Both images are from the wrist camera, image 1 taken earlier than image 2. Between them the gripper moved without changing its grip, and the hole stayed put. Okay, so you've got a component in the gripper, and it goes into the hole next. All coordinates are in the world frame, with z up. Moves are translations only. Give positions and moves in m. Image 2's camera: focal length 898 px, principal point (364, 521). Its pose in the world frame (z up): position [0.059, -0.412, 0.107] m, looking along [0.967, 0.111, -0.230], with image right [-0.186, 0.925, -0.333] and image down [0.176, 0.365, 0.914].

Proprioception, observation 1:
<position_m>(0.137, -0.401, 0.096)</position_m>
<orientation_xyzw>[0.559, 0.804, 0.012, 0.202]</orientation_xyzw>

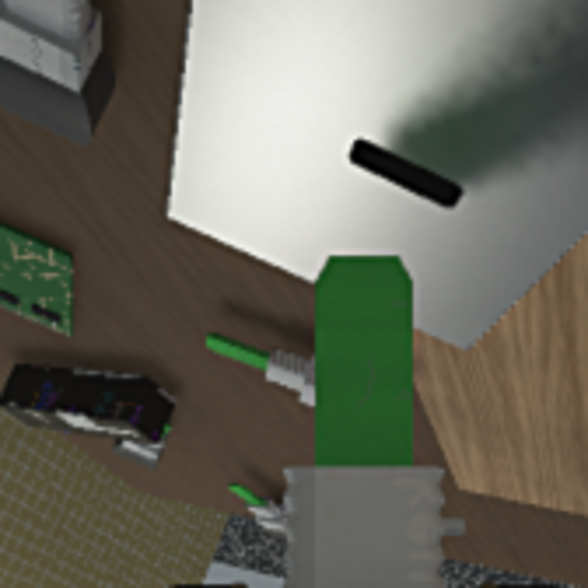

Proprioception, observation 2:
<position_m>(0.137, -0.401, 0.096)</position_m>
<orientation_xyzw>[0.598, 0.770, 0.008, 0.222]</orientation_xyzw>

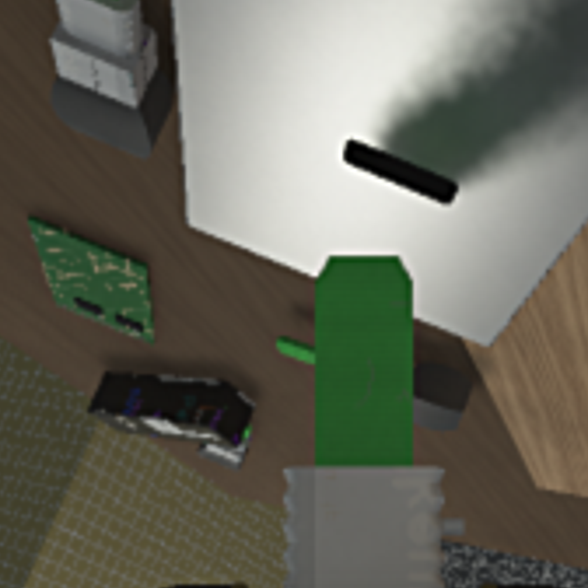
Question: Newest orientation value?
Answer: [0.598, 0.770, 0.008, 0.222]
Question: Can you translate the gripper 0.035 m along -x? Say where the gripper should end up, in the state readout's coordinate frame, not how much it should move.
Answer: (0.102, -0.401, 0.096)
